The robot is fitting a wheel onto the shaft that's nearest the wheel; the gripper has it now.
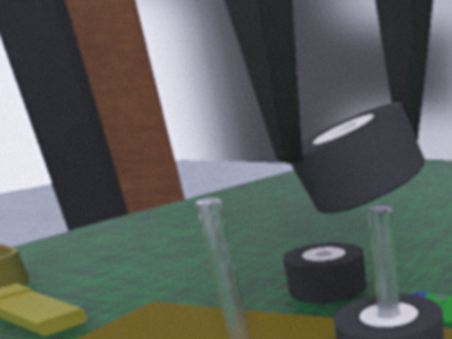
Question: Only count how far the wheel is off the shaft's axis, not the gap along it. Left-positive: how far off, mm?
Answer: 2.0 mm

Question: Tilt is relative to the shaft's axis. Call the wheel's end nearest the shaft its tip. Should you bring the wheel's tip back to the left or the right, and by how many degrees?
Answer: The left, 21.7°

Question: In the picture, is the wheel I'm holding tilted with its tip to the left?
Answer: No

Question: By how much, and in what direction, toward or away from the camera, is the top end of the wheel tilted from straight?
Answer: 3.8° toward the camera

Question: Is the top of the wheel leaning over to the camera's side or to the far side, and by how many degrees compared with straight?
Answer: To the camera's side, 3.8 degrees.

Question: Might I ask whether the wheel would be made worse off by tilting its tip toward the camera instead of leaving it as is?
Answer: No
